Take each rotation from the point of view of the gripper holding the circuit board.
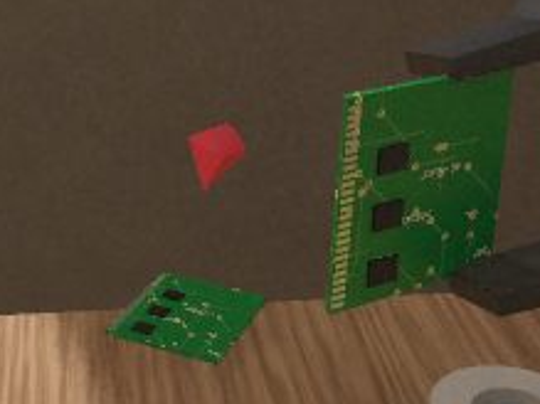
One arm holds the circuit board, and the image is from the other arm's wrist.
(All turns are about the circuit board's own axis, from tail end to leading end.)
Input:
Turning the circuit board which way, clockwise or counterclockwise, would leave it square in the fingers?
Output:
clockwise
